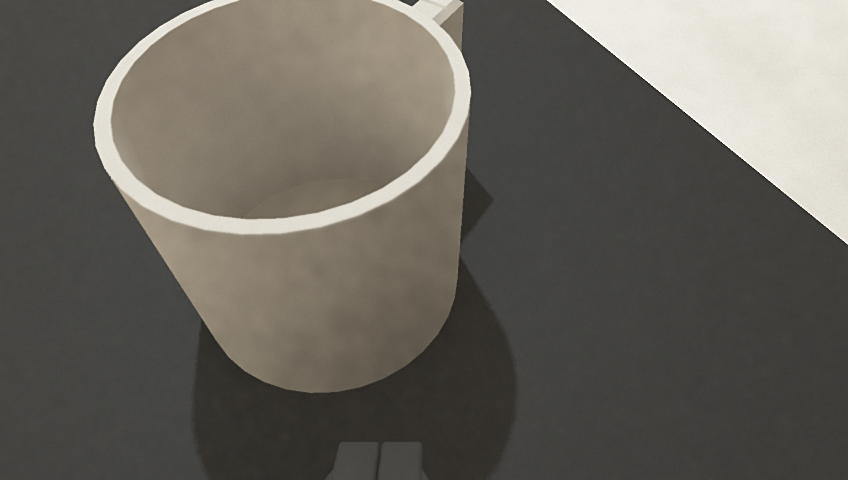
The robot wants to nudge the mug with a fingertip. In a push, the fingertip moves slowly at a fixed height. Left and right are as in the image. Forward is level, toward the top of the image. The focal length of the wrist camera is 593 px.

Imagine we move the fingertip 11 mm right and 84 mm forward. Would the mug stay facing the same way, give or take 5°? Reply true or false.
false
